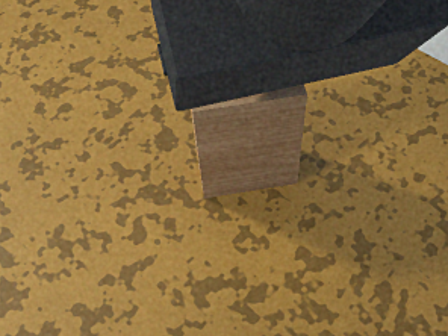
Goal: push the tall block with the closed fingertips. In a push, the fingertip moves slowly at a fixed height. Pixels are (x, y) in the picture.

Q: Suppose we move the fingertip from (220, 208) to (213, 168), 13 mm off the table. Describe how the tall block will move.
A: It slides, and turns clockwise by about 20° (seen from above).
